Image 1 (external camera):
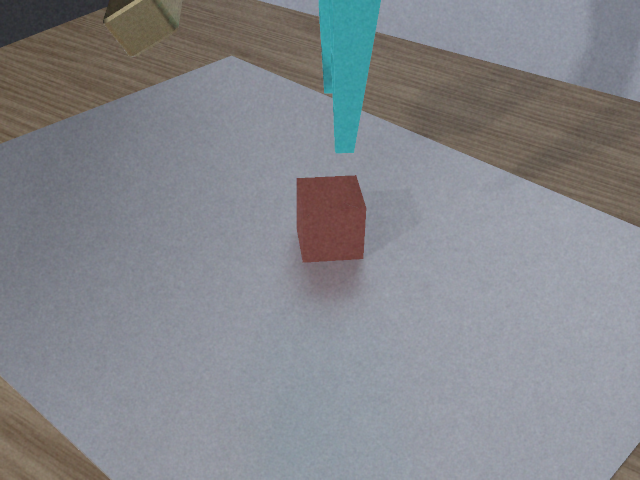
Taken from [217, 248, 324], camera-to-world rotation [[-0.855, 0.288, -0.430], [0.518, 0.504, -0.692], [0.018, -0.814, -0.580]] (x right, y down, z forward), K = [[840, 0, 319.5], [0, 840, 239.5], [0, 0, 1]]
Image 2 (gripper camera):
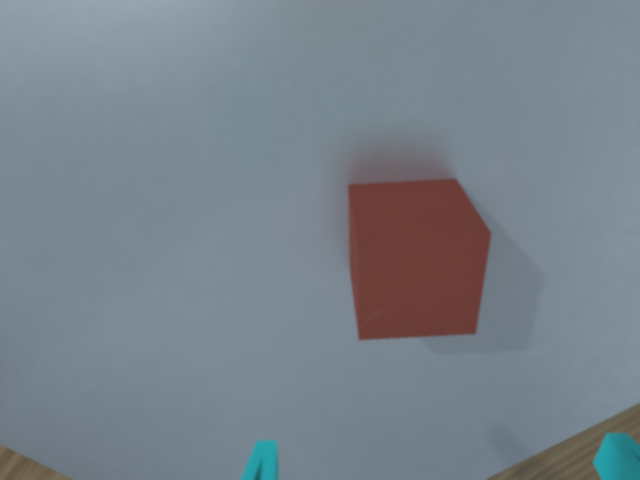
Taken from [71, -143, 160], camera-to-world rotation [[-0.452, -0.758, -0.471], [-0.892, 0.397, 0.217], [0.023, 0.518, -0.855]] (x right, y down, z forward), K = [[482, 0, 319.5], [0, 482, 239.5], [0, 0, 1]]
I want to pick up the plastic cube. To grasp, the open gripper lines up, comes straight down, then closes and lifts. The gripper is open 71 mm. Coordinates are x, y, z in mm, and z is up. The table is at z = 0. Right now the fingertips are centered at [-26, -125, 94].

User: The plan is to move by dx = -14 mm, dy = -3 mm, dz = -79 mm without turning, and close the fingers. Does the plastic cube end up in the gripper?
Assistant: Yes.
